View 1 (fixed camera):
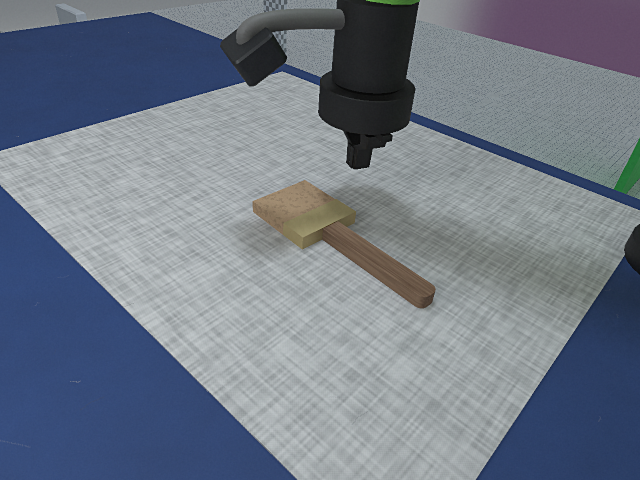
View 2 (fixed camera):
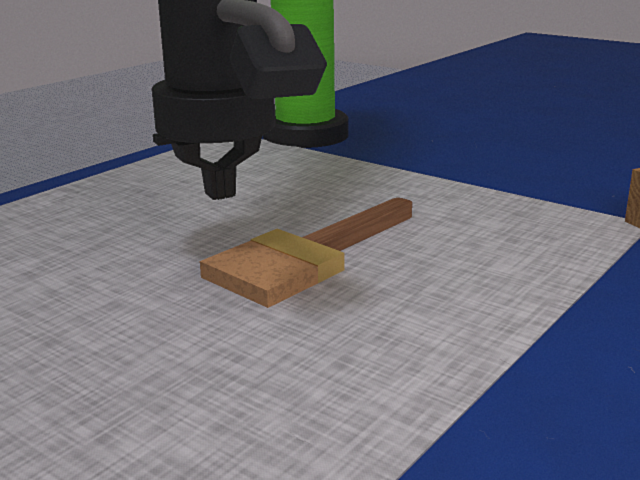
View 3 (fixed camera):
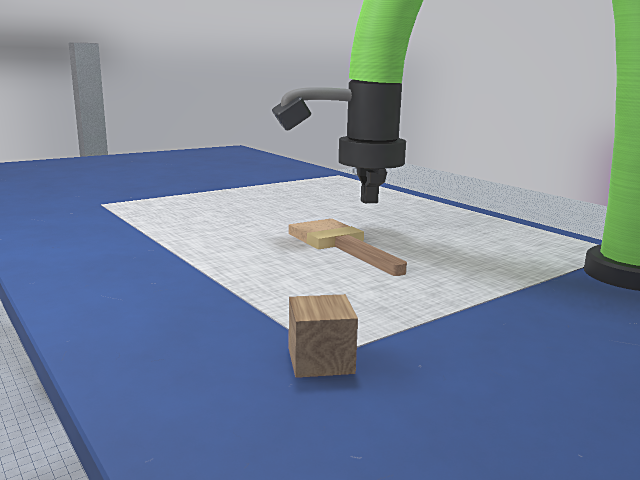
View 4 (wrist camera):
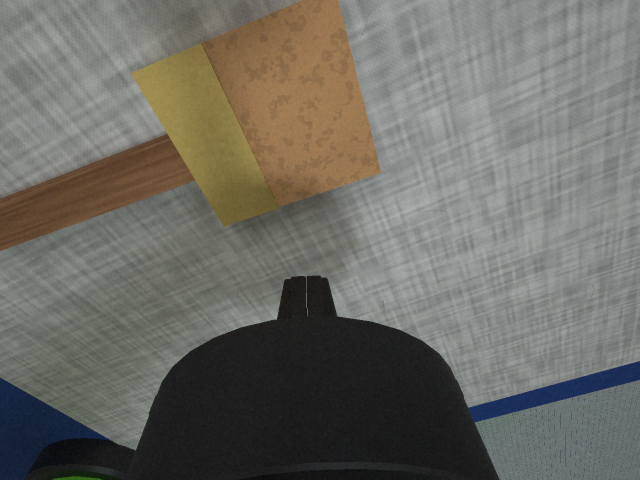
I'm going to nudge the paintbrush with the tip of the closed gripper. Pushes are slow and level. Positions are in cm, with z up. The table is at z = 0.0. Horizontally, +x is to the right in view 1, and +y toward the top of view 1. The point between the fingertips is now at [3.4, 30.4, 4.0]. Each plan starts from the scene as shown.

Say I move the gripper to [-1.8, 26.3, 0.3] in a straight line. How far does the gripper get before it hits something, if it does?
About 5.7 cm

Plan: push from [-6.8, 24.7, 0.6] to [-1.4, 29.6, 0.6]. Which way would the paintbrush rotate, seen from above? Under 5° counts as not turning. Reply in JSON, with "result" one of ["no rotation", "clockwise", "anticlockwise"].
{"result": "clockwise"}

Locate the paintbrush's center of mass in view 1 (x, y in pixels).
[326, 227]

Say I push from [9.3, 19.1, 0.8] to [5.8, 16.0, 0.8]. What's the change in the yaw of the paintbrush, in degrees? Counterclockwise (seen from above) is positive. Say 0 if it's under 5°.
-17

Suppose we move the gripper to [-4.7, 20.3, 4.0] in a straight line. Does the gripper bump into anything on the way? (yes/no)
no

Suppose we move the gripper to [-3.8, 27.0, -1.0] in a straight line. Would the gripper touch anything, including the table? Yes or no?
Yes

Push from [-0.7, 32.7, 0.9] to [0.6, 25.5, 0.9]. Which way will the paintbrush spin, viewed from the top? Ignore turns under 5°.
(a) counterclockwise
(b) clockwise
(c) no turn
a

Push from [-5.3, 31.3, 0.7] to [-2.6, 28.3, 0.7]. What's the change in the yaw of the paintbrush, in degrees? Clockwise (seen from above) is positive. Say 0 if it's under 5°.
0

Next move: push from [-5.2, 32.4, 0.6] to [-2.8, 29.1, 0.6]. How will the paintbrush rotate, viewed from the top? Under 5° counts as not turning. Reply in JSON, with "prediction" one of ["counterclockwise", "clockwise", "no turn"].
{"prediction": "no turn"}

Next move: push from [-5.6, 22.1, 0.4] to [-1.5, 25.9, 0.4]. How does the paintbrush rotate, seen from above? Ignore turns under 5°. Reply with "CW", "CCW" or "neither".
CW

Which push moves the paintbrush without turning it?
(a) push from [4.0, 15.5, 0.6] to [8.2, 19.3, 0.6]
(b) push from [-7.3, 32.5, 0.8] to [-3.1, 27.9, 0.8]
(b)

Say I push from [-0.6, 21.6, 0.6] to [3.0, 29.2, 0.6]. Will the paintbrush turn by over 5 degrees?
Yes

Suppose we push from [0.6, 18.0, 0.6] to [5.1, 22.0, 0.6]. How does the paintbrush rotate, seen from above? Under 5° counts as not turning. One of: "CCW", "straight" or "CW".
CCW

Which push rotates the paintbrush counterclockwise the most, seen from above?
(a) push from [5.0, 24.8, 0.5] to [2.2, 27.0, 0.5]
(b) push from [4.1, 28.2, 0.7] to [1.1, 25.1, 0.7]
(a)

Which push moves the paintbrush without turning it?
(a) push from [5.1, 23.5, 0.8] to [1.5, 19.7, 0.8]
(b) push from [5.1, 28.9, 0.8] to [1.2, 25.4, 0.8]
(b)
